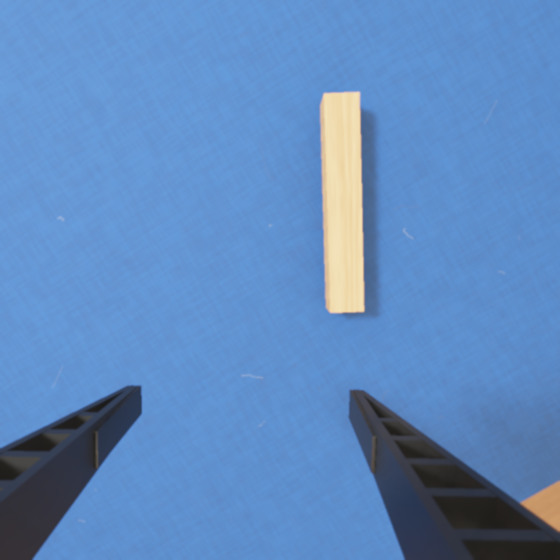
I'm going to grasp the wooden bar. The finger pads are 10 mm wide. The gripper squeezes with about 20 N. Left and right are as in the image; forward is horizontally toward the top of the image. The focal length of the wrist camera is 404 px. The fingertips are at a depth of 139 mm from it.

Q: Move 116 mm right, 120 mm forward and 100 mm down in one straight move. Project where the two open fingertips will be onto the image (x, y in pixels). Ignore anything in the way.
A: (400, 124) and (526, 127)

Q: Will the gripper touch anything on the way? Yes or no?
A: No
